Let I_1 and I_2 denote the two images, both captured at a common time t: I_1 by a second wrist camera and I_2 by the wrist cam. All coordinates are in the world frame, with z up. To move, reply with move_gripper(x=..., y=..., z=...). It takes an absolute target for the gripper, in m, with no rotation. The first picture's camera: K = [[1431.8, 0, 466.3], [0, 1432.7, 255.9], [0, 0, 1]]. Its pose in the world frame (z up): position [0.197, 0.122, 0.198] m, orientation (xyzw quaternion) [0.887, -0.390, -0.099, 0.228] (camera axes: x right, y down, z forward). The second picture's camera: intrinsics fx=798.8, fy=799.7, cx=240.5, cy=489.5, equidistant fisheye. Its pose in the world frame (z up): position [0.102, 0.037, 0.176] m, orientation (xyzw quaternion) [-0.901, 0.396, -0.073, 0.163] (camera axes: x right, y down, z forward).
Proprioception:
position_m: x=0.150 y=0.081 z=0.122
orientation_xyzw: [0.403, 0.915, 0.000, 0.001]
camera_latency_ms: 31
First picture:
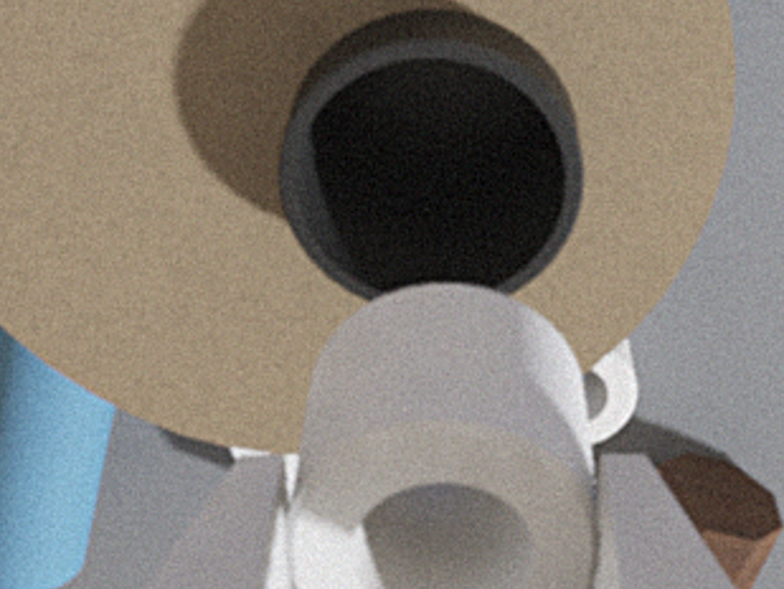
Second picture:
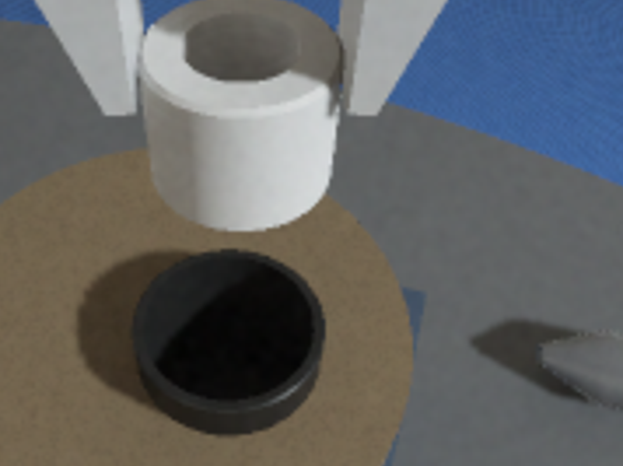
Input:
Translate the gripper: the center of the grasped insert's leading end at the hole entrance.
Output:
move_gripper(x=0.149, y=0.083, z=0.085)
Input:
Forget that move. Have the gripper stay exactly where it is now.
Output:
move_gripper(x=0.150, y=0.081, z=0.122)
